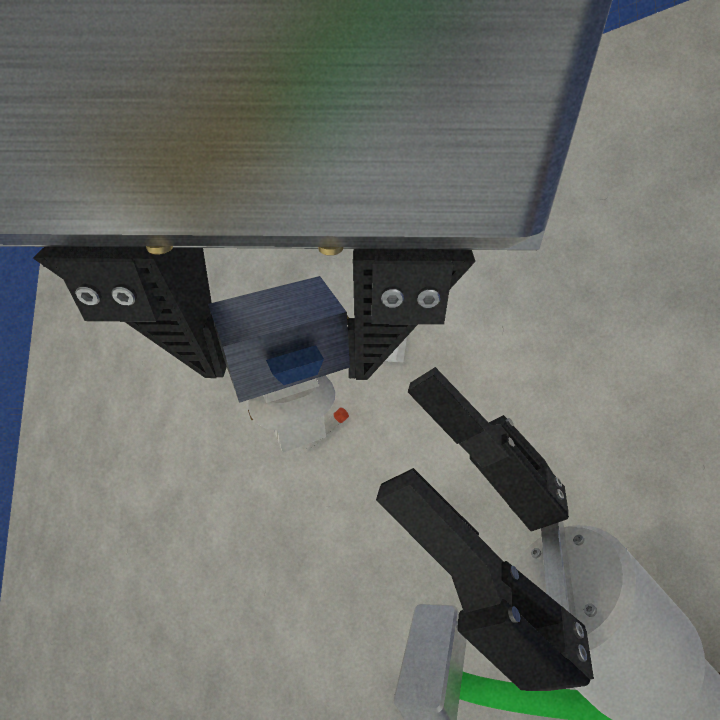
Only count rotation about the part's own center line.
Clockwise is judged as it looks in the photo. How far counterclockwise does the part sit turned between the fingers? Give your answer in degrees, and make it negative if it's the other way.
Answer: 25
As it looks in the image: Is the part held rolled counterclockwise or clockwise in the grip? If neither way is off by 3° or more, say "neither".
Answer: Counterclockwise
